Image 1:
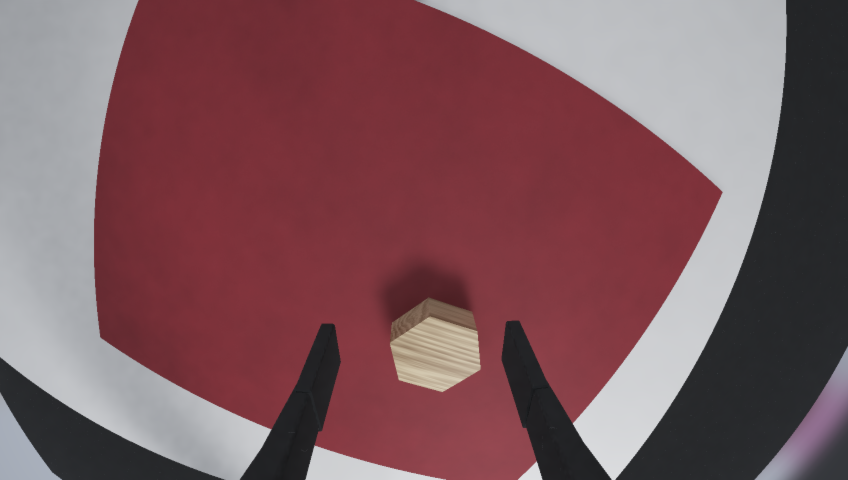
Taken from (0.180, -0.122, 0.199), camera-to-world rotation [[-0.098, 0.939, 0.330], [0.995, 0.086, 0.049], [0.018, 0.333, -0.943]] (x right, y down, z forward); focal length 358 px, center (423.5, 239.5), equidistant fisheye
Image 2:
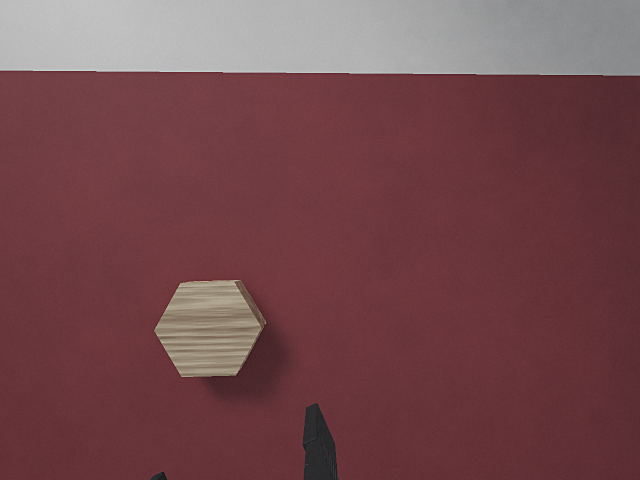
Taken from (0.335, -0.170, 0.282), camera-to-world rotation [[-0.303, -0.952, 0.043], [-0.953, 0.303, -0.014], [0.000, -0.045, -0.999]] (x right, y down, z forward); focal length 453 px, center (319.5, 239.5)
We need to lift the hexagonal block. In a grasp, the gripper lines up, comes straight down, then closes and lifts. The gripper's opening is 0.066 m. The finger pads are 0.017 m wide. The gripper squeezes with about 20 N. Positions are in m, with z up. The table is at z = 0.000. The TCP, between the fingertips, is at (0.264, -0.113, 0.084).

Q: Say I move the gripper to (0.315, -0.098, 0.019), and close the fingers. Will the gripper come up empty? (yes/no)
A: no
